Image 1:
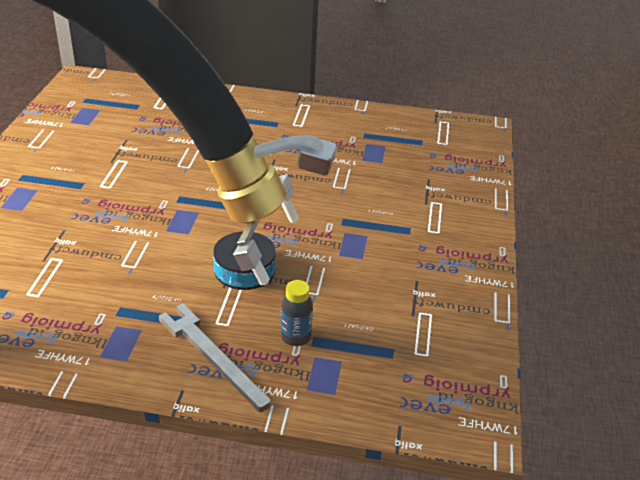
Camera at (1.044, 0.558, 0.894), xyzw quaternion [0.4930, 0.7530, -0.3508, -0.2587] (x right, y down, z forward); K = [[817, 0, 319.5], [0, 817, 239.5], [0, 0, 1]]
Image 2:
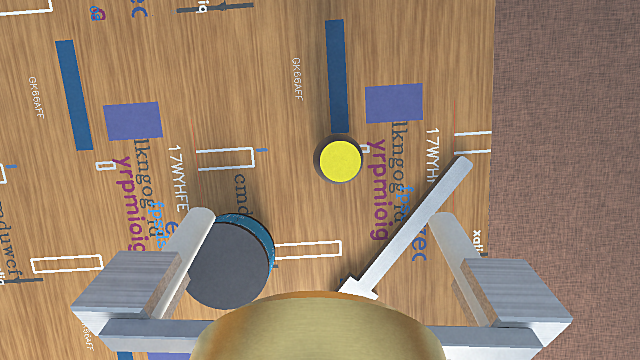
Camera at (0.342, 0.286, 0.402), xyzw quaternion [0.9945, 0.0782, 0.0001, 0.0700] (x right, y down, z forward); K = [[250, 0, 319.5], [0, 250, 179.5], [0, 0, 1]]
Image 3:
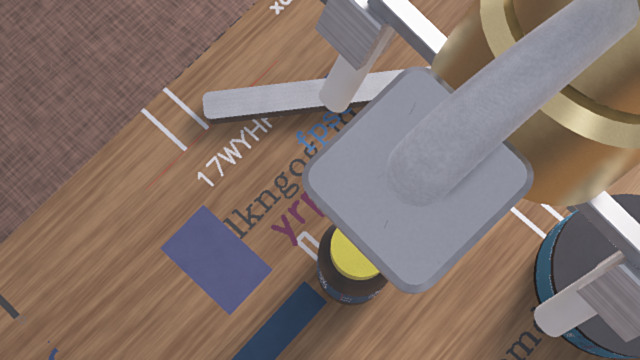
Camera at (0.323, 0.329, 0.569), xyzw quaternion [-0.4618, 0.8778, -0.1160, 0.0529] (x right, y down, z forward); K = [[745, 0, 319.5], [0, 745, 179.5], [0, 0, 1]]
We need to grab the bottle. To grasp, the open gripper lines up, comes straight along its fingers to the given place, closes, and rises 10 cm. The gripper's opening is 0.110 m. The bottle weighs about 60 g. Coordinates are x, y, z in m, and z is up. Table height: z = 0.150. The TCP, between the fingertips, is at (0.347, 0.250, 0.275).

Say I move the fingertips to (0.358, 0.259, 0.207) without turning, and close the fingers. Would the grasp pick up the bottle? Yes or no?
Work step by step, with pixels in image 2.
Open fingertips: (267, 180) and (407, 183)
Their height above the table: 0.057 m
Way in: clear.
The fingers overlap it by 0.006 m from their tips.
They meet a corner or a slope.
That's too steep for friction to hold.
Answer: No
